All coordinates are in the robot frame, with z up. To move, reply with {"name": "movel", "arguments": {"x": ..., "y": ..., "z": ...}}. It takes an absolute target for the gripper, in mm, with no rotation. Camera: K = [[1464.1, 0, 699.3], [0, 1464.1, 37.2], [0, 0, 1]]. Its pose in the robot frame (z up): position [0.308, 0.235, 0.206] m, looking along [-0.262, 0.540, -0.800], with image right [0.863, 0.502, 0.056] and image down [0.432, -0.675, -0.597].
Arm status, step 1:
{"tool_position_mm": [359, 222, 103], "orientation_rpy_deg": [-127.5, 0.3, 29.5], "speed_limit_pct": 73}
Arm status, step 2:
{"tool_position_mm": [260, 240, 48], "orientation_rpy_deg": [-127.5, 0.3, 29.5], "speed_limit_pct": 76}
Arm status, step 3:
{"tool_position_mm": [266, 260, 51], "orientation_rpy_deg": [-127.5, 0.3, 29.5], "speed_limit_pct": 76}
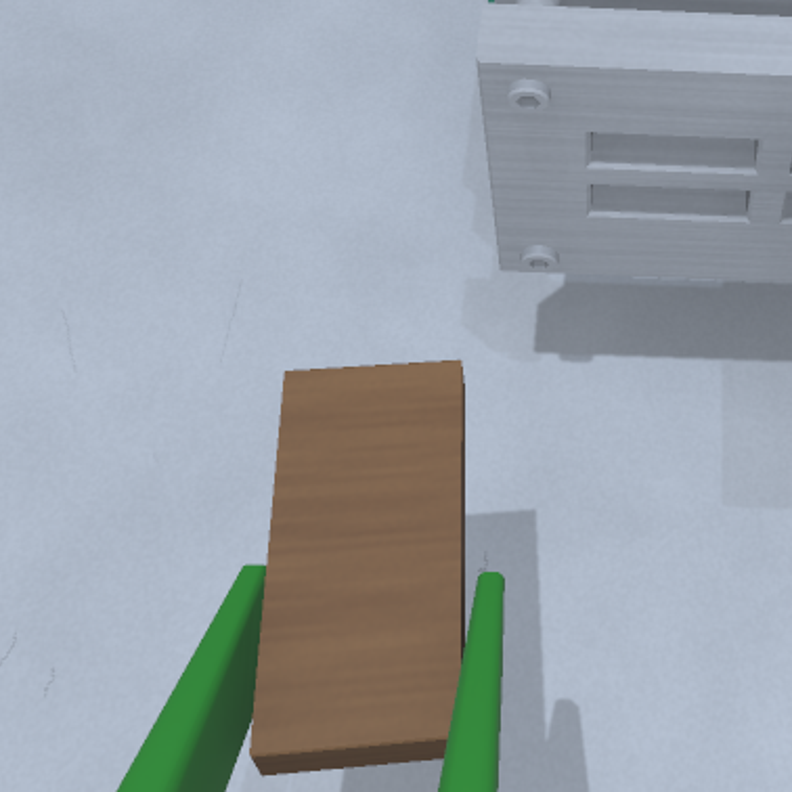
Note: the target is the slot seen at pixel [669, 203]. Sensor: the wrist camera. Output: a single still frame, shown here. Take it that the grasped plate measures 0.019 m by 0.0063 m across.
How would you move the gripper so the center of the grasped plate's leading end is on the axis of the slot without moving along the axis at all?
{"name": "movel", "arguments": {"x": 294, "y": 276, "z": 49}}

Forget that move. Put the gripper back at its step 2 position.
{"name": "movel", "arguments": {"x": 260, "y": 240, "z": 48}}

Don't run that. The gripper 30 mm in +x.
{"name": "movel", "arguments": {"x": 296, "y": 260, "z": 51}}
